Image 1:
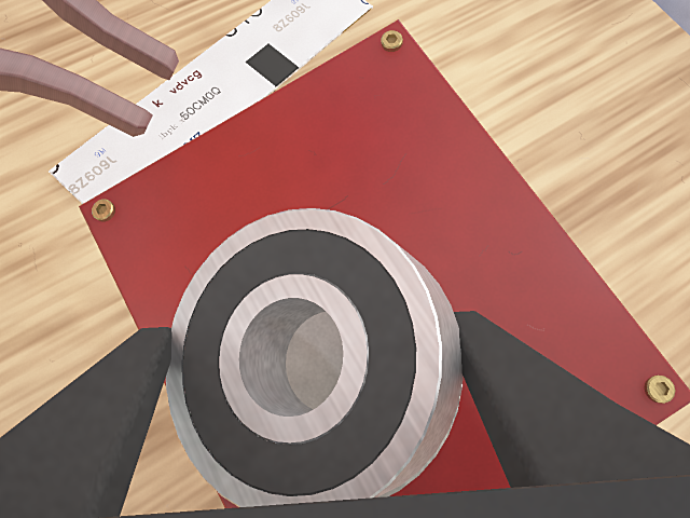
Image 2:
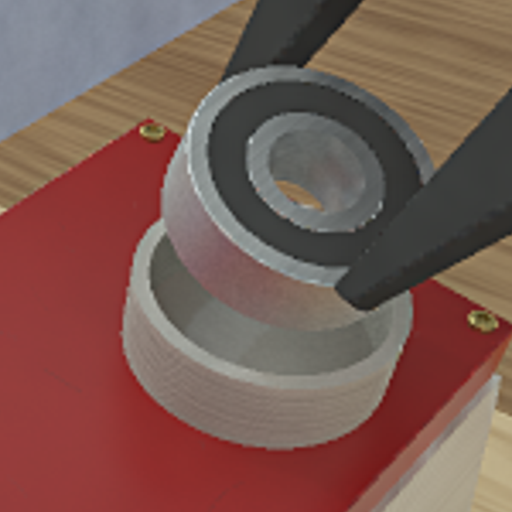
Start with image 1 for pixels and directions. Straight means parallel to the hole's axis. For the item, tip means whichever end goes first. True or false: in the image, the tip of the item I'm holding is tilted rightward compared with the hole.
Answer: True

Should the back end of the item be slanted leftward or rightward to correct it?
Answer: It should be slanted rightward.

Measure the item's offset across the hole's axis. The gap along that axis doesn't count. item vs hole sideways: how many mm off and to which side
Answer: 2 mm, right

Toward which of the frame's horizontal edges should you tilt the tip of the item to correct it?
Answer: Toward the bottom edge

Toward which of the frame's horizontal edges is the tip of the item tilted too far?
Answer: Toward the top edge

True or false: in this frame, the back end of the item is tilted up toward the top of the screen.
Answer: False
